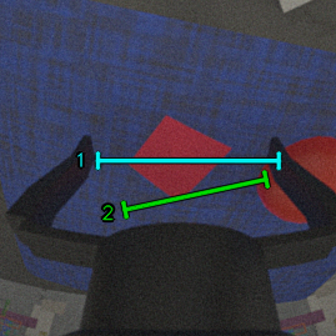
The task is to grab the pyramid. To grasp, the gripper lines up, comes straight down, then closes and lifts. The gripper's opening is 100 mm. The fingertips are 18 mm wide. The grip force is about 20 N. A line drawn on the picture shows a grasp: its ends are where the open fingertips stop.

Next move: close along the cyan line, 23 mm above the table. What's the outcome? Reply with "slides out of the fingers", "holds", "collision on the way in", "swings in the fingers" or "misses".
slides out of the fingers
